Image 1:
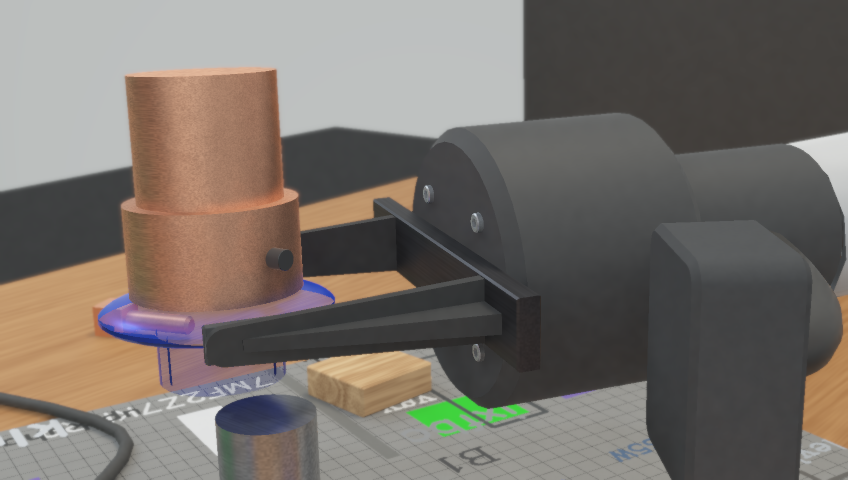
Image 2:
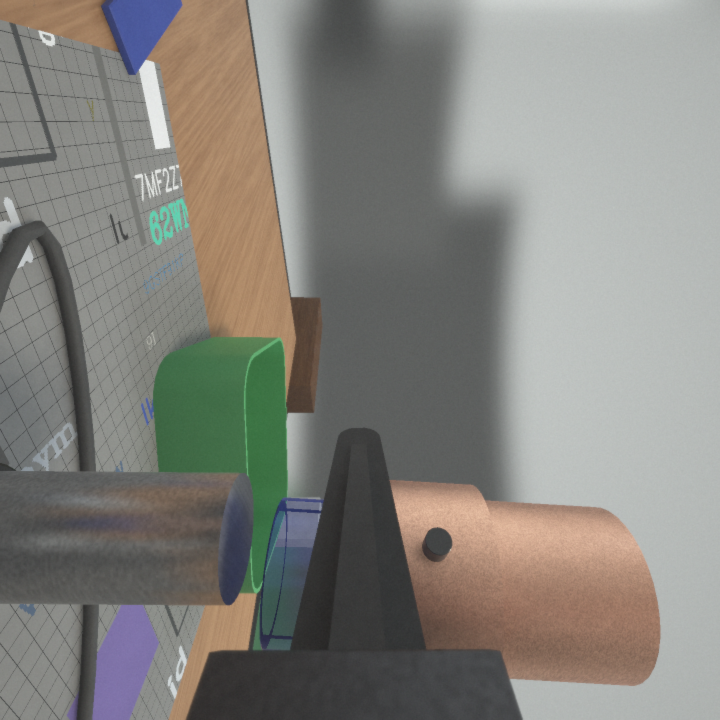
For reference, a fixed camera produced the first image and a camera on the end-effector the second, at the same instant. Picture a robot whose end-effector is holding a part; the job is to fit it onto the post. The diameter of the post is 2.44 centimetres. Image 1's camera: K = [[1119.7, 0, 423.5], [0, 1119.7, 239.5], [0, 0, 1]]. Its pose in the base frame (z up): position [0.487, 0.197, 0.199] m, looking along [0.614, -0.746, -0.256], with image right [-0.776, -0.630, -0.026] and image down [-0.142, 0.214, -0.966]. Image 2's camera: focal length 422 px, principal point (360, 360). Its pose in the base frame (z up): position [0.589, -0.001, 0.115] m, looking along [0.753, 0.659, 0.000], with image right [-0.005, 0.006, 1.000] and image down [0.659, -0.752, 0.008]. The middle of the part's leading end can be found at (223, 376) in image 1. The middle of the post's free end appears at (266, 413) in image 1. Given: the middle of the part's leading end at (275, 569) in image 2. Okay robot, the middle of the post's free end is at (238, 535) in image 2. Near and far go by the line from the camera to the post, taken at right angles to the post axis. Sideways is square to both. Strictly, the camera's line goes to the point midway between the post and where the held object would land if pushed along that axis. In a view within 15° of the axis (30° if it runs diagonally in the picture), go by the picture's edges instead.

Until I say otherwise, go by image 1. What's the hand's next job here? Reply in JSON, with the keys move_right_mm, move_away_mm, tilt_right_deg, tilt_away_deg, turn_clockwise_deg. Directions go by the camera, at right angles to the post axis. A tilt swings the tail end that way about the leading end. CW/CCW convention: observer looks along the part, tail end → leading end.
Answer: {"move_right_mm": 9.6, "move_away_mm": -13.9, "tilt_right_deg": 0, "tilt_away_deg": -3, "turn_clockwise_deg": 0}
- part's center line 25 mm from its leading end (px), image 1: (216, 279)
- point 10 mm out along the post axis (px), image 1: (263, 375)
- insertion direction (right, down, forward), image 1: [0.03, 0.97, 0.26]
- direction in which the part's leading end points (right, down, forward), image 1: [0.03, 0.98, 0.20]
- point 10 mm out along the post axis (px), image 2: (288, 535)
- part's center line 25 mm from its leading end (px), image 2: (384, 575)
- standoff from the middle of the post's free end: 0.53 cm
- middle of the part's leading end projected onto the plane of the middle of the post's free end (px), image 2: (252, 568)
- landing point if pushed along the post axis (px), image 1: (225, 395)

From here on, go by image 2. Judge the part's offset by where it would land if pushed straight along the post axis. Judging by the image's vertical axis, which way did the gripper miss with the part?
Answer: Down

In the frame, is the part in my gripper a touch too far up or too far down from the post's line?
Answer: down
